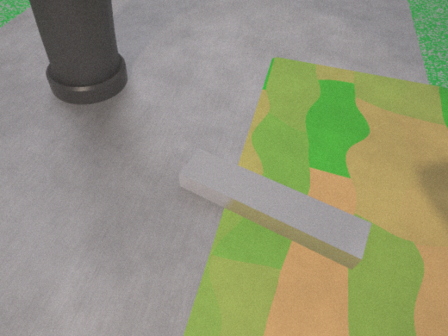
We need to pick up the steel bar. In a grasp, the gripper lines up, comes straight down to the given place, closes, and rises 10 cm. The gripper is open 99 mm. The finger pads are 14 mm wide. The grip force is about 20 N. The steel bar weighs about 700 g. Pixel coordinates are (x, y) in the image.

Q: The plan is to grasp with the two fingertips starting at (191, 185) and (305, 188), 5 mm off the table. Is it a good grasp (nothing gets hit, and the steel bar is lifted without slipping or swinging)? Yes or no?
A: No
